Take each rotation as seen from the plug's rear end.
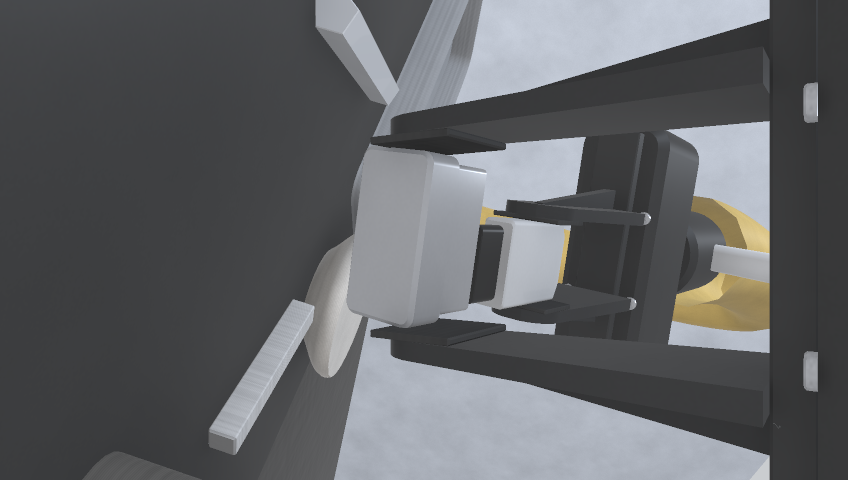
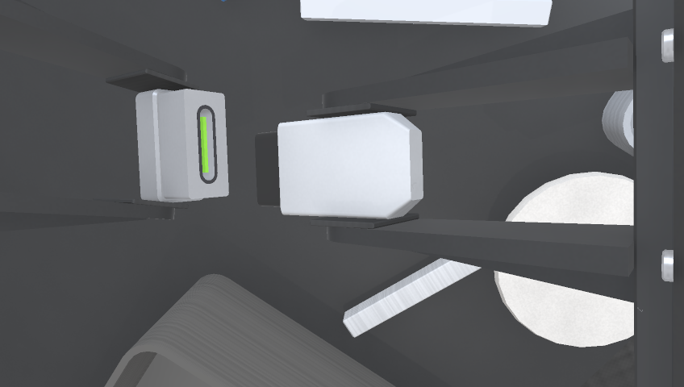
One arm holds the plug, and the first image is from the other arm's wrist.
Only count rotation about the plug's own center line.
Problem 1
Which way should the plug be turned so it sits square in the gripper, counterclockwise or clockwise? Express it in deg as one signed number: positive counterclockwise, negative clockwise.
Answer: 0.0
